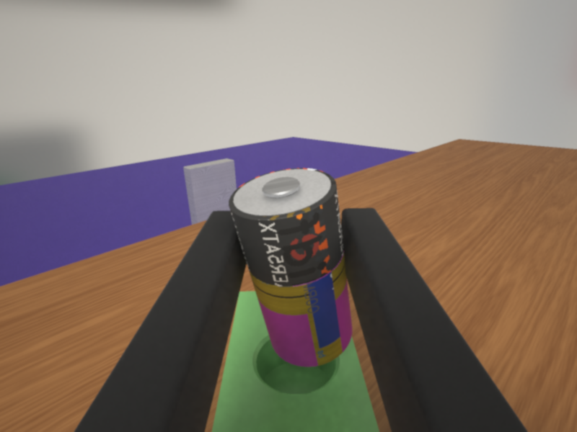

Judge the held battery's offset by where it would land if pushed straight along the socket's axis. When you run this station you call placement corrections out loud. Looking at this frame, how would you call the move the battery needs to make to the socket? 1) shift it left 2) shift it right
1

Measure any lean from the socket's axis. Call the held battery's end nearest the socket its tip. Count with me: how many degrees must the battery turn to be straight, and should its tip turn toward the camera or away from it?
8.9 degrees, toward the camera.

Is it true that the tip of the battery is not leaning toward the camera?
Yes

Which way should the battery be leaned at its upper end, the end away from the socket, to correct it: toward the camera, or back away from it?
Back away from it

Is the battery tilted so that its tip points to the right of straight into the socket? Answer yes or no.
yes
